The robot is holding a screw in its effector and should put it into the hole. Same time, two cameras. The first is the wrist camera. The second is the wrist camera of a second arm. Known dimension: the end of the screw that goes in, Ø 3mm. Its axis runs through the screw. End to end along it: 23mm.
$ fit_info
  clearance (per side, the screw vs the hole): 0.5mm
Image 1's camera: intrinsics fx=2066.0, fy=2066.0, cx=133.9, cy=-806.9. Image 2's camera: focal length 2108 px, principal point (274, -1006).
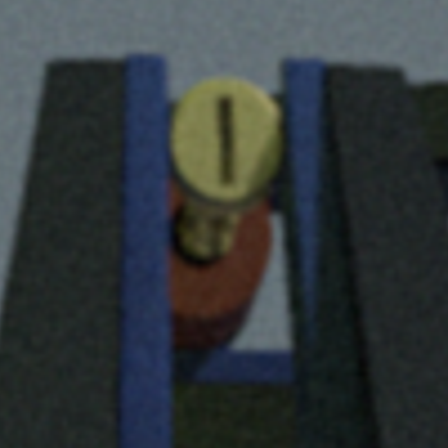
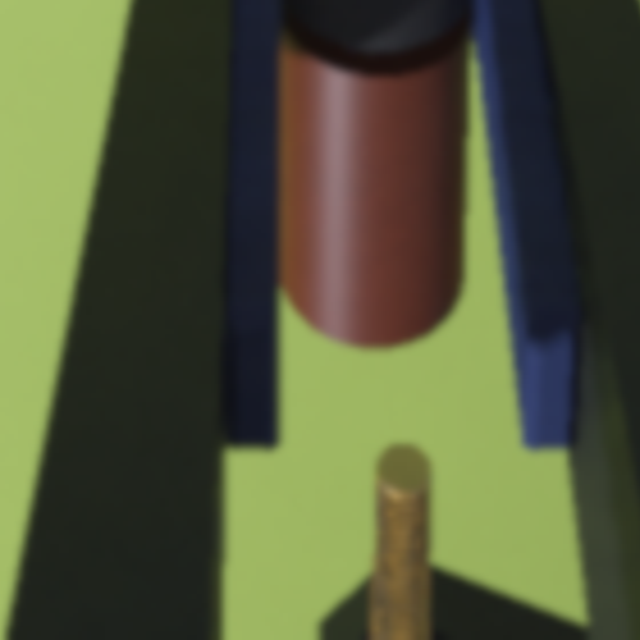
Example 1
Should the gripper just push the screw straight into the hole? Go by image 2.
Not yet. Shift the screw 2 mm left. Then guide it straight in.
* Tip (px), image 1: (208, 228)
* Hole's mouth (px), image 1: (199, 233)
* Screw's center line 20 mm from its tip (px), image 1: (223, 155)
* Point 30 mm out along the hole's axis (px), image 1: (219, 127)
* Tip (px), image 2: (404, 467)
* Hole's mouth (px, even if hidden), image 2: (372, 267)
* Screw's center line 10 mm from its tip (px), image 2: (400, 617)
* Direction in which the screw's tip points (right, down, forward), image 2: [0.00, -0.97, -0.26]
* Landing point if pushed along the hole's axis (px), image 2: (408, 269)
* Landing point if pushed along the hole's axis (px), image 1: (200, 264)
